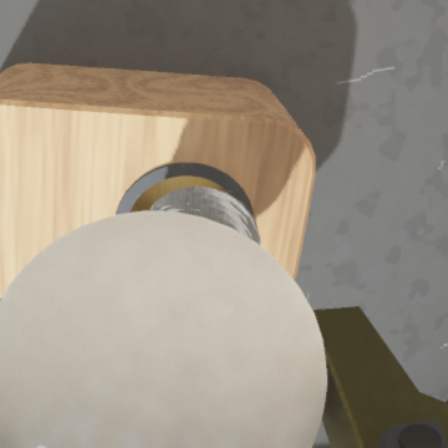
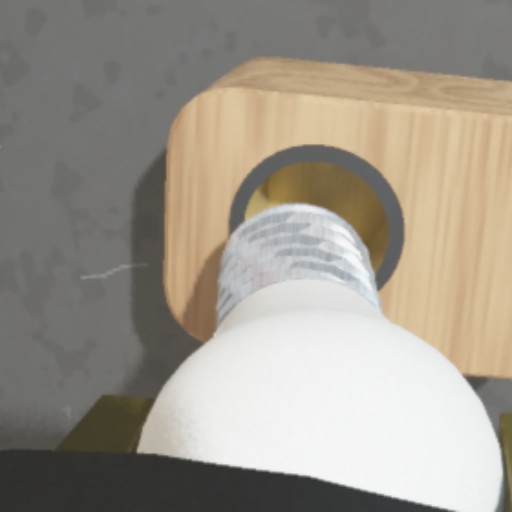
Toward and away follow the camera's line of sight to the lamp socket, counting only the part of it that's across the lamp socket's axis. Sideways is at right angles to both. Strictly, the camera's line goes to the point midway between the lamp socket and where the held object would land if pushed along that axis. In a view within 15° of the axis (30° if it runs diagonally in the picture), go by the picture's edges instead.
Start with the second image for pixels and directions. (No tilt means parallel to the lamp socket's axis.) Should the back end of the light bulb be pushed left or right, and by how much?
Left, 13°
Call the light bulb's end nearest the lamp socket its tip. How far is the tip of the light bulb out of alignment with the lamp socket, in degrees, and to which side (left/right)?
13 degrees, left
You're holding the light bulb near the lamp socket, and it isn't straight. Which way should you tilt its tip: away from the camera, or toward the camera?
away
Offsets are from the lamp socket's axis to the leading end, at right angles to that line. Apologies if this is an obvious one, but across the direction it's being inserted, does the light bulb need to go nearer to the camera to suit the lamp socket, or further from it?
nearer
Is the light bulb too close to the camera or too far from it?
Too far
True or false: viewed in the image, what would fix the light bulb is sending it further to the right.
True
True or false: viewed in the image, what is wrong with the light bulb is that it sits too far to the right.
False
